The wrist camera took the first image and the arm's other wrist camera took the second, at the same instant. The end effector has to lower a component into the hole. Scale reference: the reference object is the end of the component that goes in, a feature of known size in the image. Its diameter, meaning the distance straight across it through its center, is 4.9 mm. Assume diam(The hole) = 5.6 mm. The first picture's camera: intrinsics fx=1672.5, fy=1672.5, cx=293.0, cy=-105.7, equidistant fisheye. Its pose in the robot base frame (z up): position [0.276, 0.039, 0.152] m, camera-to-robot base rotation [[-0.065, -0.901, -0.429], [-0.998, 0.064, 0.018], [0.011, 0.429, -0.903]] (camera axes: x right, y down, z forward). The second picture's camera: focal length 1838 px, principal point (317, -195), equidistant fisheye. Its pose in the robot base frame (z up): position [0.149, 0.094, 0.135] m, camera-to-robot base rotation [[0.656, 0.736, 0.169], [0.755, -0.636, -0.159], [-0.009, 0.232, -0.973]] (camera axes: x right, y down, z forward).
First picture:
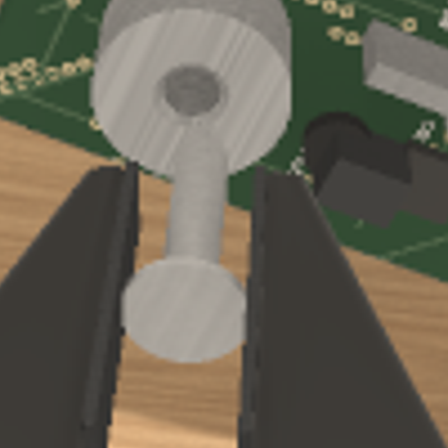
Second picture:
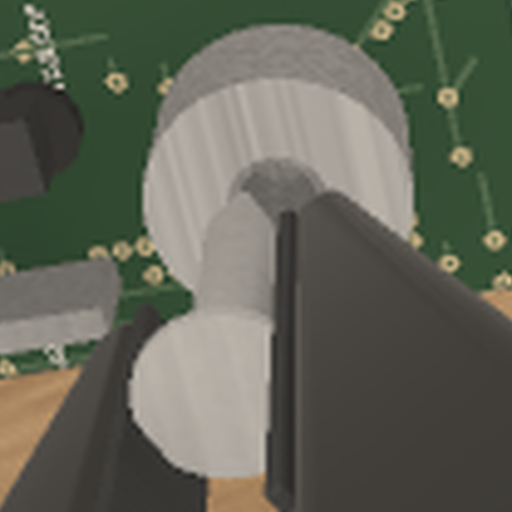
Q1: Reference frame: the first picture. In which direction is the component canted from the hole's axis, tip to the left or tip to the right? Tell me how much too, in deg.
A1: right, 2°
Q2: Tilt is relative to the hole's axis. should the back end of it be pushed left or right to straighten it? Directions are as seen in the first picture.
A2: right
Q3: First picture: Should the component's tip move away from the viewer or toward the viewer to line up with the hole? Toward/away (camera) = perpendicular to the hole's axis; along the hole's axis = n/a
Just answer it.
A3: toward
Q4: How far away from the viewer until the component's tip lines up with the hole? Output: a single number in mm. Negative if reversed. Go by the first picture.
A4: -2
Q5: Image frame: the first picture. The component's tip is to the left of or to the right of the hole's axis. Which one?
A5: right
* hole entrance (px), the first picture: (191, 96)
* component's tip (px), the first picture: (207, 115)
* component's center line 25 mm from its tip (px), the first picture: (189, 281)
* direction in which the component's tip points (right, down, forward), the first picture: [0.02, -0.45, 0.89]
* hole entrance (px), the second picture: (278, 204)
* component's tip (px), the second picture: (244, 195)
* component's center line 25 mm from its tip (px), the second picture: (228, 362)
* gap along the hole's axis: 0 mm
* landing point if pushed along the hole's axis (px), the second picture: (244, 194)
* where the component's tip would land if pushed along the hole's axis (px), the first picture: (207, 114)
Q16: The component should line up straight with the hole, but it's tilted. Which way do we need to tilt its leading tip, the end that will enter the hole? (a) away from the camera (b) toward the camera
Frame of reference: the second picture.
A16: b
